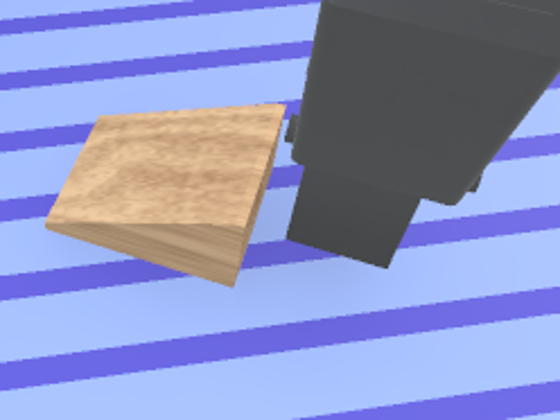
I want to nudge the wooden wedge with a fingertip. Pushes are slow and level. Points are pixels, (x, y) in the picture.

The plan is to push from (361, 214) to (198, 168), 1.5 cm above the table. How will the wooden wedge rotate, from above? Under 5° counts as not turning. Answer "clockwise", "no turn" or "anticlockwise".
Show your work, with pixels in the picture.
In the picture, it goes mostly left.
The center of mass is at (187, 185). Projected to the push's height, it's at (188, 166).
The push's line passes through the center of mass.
Pushing left, through the center of mass, slides it with almost no turn.
Answer: no turn
